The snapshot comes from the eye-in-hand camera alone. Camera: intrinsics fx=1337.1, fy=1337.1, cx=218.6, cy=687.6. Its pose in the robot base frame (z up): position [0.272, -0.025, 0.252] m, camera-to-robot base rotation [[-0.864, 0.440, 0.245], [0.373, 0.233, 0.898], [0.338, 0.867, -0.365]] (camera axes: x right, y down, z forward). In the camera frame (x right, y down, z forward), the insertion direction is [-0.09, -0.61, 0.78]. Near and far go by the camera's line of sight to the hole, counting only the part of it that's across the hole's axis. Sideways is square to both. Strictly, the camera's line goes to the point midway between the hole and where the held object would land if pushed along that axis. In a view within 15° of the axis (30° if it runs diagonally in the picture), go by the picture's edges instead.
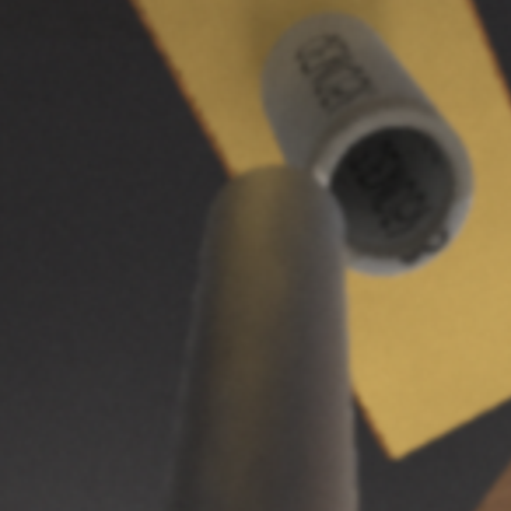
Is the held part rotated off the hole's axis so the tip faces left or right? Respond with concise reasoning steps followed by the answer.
Tip at [274, 234]
50 mm back along its center line: [262, 468]
If it were straight, that would be at [347, 440]
The difference has a component of 88.9 px left
At about 11.84 px/mm, that's 88.9 / 11.84 = 7.5 mm
Its back end leans asin(7.5 / 50) = 9° that way, so its tip points right
Answer: Right
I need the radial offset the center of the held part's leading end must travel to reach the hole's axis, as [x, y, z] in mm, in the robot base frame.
[-13.8, 7.3, 4.5]
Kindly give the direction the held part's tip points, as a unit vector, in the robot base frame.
[-0.15, 0.54, -0.83]
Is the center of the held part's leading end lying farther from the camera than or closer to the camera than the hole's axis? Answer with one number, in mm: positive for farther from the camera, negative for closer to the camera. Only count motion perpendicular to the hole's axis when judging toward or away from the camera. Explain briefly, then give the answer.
Tip at [274, 234], hole at [391, 195]
Gap along the axis ≈ 13.9 mm
Pushed straight in, it lands at [260, 195]
Its miss has a component of 64.3 px closer to the camera
Scale that way ≈ 7.99 px/mm
Offset = 64.3 / 7.99 = 8.0 mm
Answer: -8.0
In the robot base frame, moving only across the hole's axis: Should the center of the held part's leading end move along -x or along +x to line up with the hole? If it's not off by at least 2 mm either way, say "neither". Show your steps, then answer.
Move right ≈ 14.1 mm, along [-1.00, 0.03, 0.02]
Move farther from the camera ≈ 8.0 mm, along [0.04, 0.85, 0.53]
x: 14.1 × -1.0 + 8.0 × 0.04 = -13.8 mm
Answer: -x
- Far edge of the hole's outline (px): [416, 252]
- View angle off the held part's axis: 22 deg
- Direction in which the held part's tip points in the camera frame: [0.05, -0.65, 0.75]
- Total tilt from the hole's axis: 9 deg
